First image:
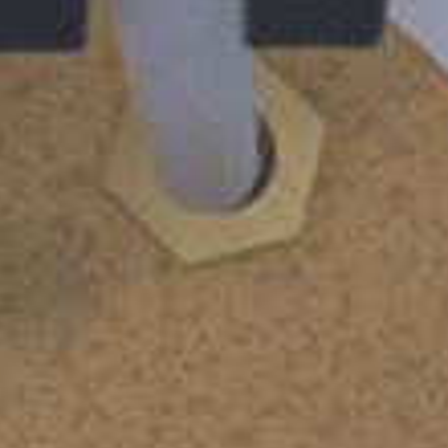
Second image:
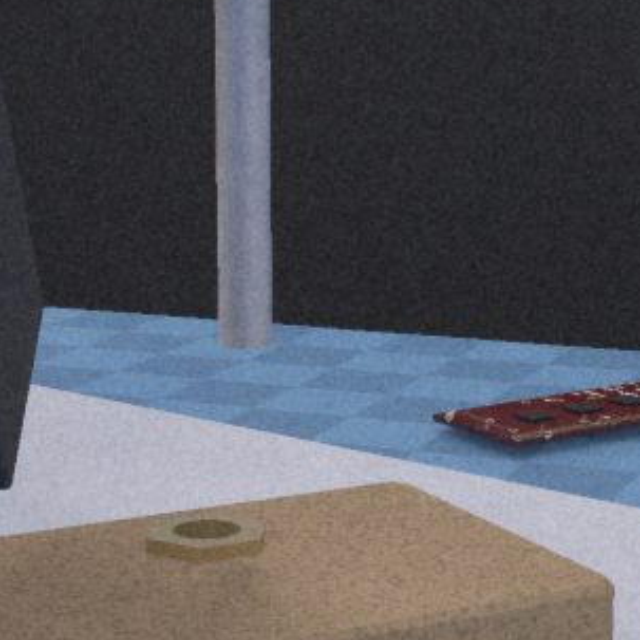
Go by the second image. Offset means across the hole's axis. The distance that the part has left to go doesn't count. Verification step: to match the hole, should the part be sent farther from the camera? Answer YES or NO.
YES
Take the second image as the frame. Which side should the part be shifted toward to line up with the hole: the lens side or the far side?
the far side
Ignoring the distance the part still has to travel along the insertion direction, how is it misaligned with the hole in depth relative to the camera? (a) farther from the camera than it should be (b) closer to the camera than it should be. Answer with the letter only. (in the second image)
b
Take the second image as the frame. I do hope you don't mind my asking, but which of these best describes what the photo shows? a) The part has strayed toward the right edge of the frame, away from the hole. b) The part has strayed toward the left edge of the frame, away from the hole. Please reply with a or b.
a
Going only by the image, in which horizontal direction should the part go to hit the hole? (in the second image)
Leftward
